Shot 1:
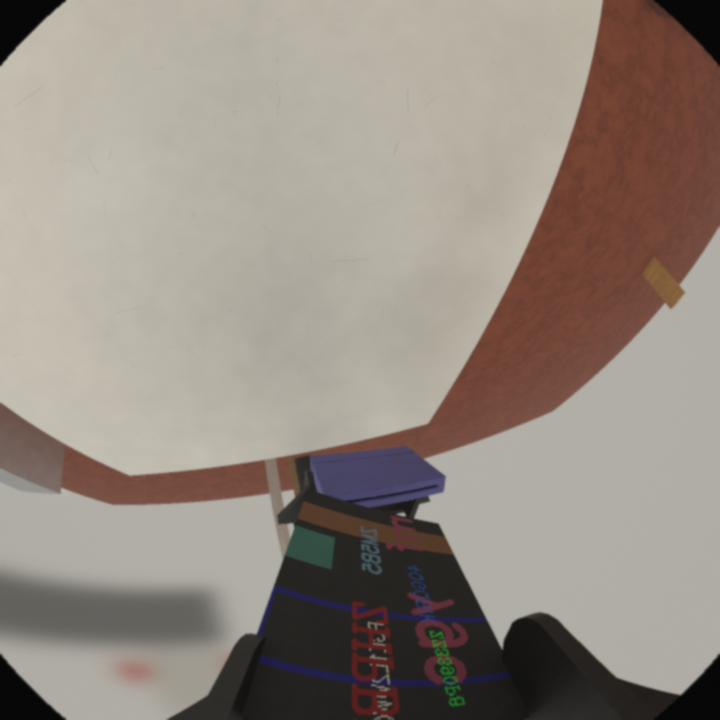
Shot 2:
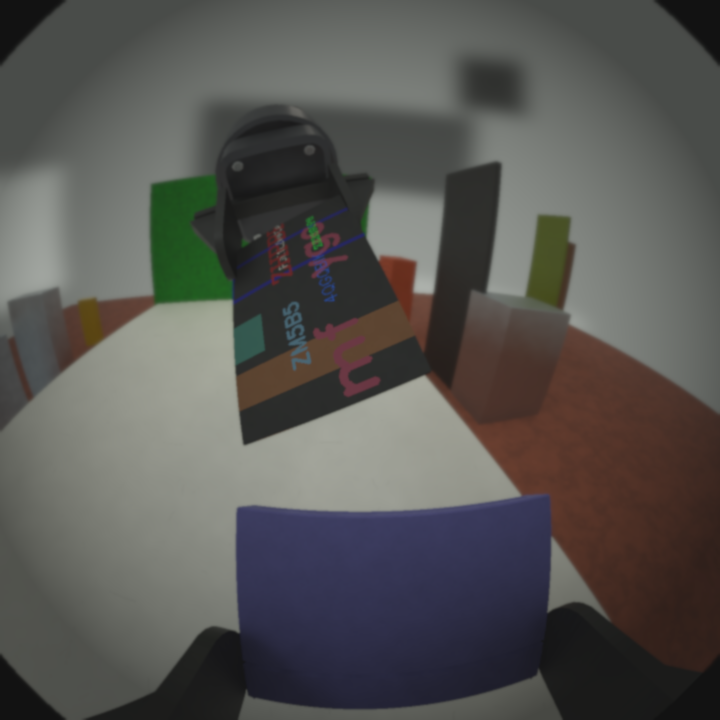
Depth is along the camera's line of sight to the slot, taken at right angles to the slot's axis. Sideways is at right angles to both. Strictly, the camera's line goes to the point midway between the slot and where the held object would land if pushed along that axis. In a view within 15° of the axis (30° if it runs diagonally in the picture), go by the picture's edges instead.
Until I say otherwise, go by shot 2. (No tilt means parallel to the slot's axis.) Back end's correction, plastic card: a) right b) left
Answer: a
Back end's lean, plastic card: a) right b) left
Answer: b
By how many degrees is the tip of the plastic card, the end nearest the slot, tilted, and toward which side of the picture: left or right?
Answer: 16.2° to the right
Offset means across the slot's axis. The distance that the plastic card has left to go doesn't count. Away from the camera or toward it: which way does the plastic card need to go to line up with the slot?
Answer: toward
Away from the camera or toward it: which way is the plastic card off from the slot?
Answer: away
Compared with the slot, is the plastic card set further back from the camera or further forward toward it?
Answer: Further back
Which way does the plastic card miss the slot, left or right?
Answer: left
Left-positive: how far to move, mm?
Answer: -16 mm
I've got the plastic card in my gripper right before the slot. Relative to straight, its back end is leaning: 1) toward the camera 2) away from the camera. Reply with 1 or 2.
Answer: 2
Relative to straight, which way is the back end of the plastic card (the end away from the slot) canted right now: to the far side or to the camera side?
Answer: Far side
